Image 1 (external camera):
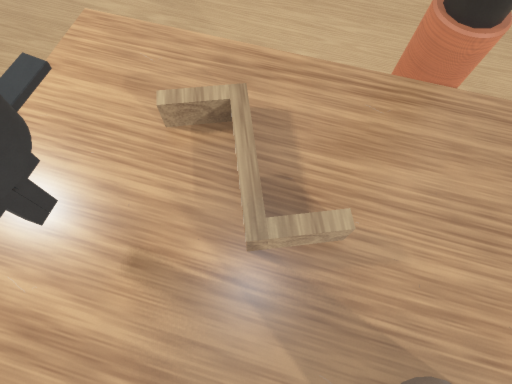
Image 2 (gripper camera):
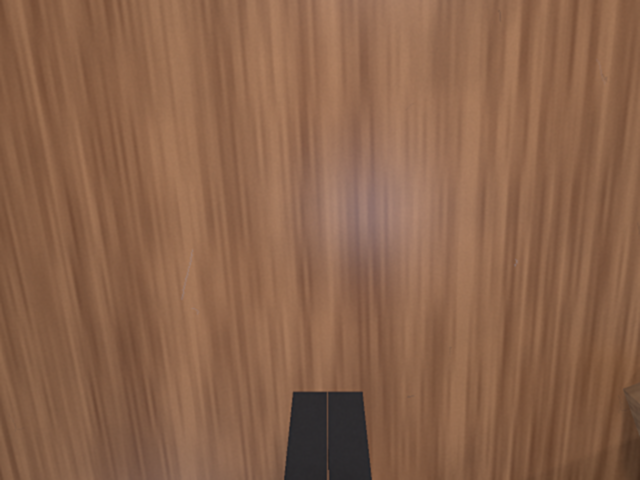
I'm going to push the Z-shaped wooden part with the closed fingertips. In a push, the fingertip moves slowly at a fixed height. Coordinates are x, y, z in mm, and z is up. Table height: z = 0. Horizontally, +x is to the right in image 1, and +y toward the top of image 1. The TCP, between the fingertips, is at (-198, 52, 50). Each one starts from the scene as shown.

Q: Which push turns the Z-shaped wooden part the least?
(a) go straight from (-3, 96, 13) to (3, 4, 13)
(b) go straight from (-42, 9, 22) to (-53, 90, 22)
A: (b)

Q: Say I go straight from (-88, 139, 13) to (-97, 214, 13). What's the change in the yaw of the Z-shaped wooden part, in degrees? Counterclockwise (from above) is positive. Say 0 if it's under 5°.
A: -10

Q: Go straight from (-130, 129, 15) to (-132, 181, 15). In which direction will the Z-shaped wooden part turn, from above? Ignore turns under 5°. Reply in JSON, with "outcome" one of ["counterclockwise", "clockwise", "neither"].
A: {"outcome": "clockwise"}

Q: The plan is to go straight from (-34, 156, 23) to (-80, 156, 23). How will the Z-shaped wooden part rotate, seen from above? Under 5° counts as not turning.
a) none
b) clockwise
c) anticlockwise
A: c

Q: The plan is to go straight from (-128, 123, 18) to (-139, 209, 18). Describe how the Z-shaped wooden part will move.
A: It slides, and turns clockwise by about 20° (seen from above).

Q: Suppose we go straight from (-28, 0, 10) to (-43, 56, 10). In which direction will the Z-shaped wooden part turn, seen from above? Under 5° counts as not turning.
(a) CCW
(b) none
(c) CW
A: b

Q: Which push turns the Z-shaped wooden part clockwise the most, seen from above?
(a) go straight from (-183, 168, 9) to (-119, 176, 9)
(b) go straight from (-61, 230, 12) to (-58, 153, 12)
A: (a)

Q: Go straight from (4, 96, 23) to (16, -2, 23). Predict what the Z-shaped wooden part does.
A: It slides, and turns clockwise by about 20° (seen from above).

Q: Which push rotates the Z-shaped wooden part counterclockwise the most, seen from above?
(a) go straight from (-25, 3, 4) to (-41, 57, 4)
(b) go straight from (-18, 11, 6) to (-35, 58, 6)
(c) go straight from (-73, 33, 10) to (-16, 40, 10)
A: (c)
